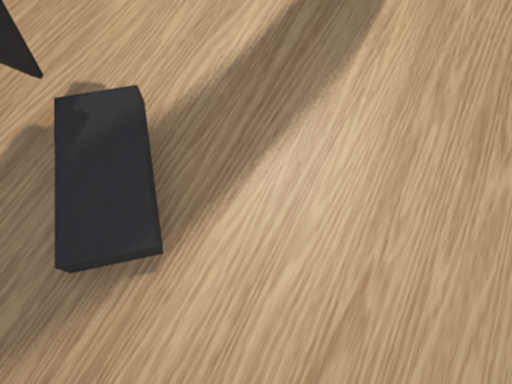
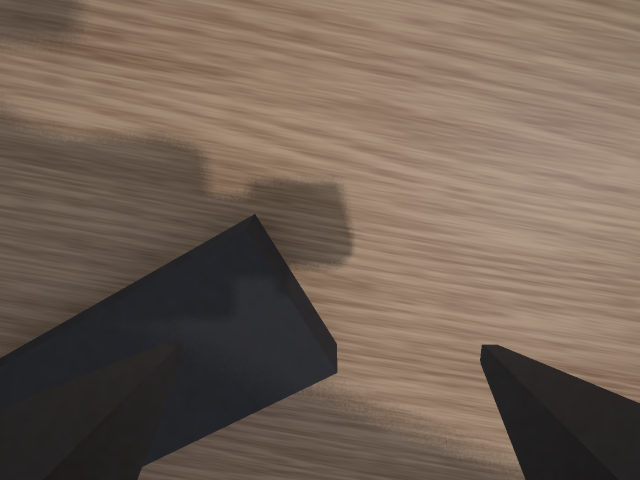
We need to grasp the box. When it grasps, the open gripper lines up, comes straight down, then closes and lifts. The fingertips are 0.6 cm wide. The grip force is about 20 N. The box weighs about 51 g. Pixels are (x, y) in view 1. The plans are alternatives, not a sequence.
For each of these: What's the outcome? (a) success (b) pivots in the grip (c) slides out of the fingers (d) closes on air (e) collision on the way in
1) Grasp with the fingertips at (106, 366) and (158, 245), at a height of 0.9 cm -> e
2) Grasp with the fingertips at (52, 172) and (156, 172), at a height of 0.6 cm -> a
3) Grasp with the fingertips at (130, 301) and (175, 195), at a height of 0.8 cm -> c
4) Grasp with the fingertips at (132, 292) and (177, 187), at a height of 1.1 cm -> c
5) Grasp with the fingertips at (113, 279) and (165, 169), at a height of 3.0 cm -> d
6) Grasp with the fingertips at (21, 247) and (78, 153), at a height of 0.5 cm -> e
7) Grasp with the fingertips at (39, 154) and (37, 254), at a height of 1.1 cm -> d
